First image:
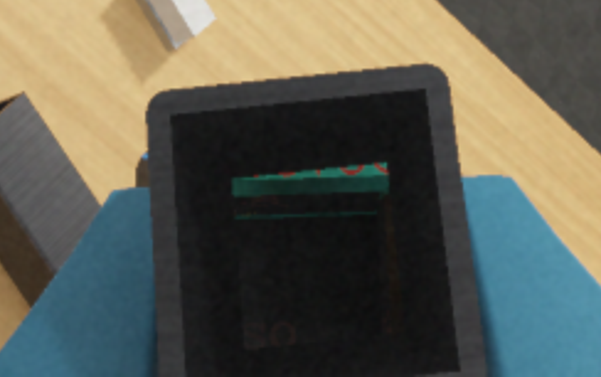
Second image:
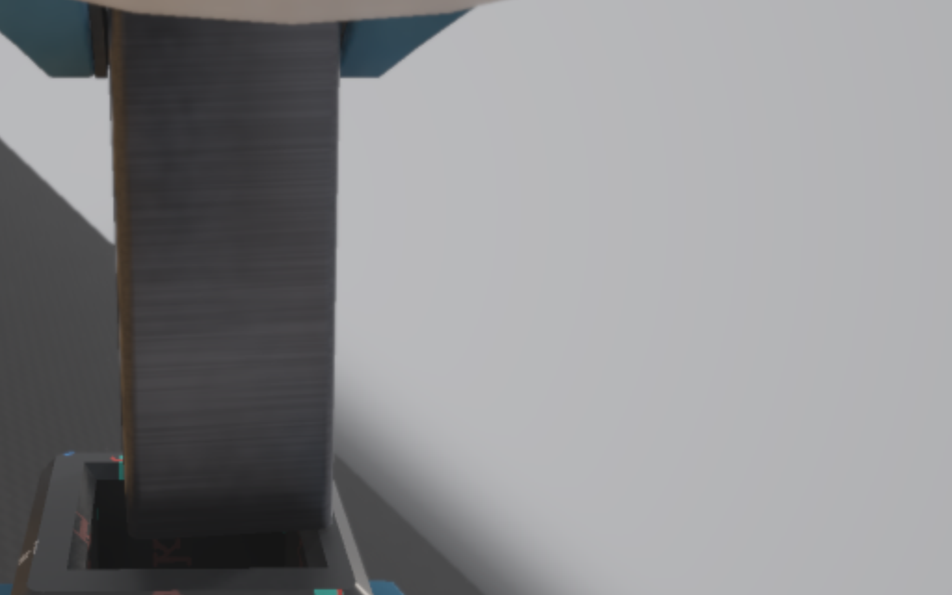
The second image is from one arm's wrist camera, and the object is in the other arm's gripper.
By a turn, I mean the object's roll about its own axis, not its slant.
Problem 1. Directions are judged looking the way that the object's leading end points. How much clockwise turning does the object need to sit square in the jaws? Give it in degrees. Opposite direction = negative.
4
